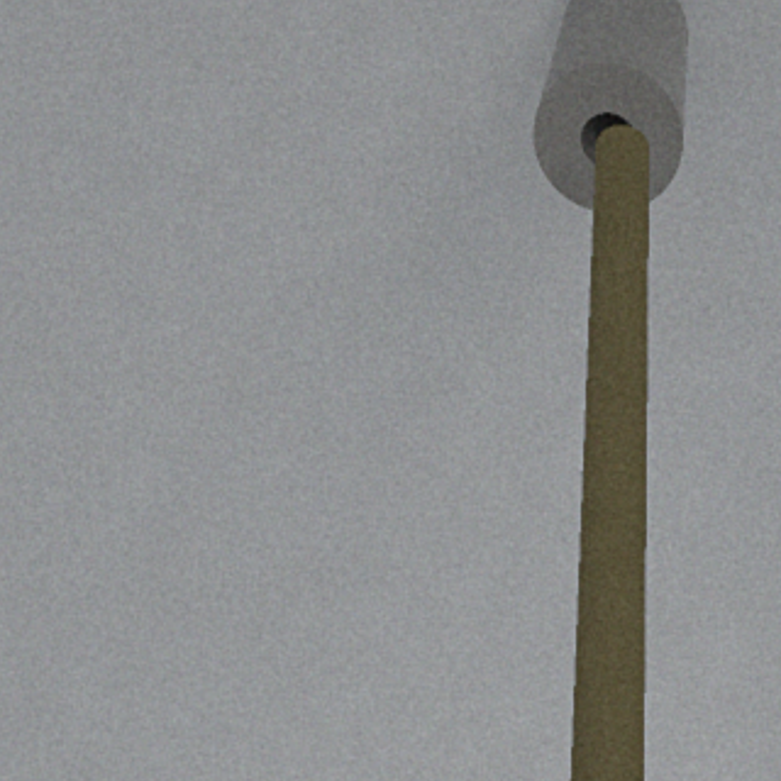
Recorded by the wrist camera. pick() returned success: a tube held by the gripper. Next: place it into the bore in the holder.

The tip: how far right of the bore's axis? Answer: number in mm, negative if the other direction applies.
2

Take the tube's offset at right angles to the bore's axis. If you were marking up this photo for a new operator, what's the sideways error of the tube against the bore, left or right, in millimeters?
Right, 2 mm

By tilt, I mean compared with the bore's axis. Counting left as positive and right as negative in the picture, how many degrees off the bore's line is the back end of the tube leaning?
-5°

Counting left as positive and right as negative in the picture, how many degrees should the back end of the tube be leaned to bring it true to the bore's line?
5°

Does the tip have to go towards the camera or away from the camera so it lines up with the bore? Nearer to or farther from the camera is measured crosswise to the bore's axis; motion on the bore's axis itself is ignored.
away

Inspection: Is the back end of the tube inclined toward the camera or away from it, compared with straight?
The back end is inclined 18° away from the camera.

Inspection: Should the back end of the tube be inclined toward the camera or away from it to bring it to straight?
The back end should be inclined 18° toward the camera.

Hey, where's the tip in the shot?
(622, 147)

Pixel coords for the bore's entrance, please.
(608, 140)

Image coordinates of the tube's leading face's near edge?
(626, 125)

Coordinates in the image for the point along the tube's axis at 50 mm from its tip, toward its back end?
(615, 454)

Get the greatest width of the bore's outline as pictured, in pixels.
57 px

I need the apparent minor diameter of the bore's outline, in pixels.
54 px

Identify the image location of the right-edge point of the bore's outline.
(635, 145)

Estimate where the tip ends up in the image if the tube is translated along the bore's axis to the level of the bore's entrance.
(625, 128)

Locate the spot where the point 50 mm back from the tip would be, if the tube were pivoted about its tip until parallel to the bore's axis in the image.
(596, 336)
